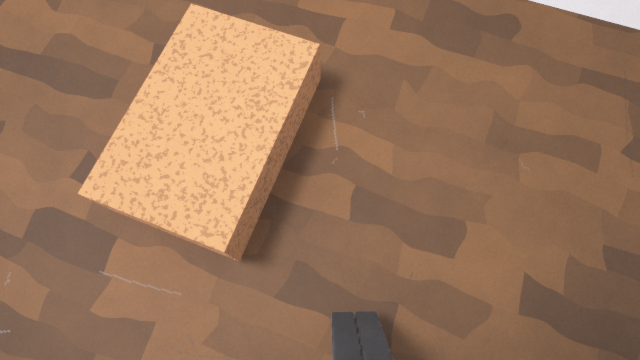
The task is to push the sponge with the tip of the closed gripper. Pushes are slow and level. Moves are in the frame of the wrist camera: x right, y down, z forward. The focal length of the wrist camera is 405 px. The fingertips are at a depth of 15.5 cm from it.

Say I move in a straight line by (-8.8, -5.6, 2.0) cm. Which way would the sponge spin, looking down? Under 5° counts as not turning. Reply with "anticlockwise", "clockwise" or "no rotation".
clockwise

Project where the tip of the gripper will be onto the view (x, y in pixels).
(148, 190)

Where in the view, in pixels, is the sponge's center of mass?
(214, 128)

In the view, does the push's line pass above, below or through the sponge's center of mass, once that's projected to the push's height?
Below it

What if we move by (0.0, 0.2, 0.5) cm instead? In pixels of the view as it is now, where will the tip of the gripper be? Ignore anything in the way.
(353, 339)
